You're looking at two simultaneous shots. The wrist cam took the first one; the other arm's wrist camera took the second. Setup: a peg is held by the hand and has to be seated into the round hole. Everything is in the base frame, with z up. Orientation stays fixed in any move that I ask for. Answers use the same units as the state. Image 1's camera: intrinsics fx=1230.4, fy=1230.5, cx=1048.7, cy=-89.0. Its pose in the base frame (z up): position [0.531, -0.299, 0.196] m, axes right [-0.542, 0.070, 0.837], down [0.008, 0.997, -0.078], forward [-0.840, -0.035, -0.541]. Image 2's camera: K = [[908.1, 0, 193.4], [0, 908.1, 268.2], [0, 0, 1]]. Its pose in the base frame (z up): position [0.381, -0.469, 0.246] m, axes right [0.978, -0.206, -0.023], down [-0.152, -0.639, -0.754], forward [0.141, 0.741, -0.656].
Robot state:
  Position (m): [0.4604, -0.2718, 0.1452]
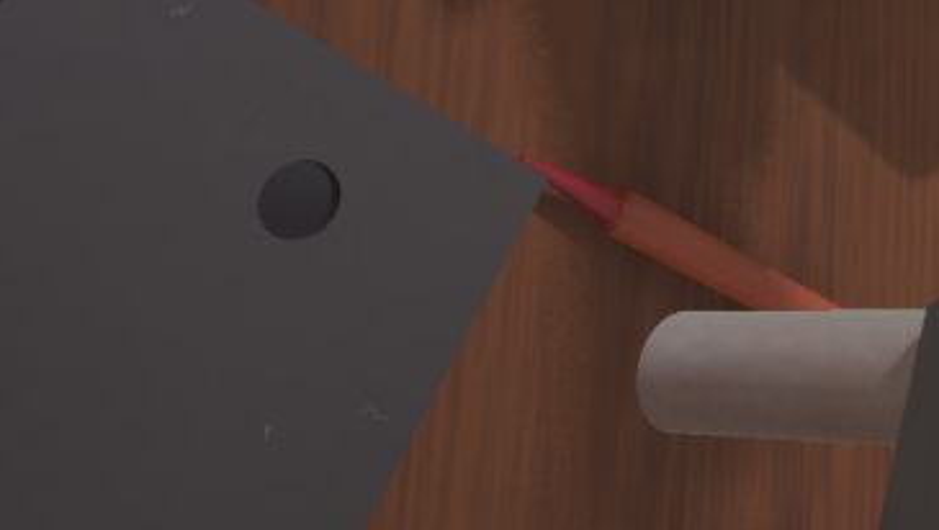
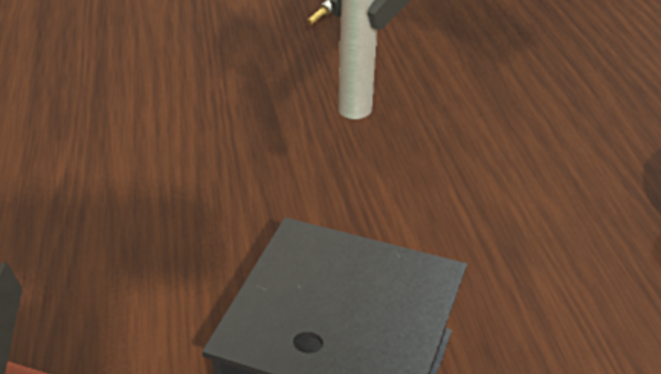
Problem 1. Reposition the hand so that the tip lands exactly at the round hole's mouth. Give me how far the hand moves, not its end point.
[-0.0106, -0.0075, -0.0800]
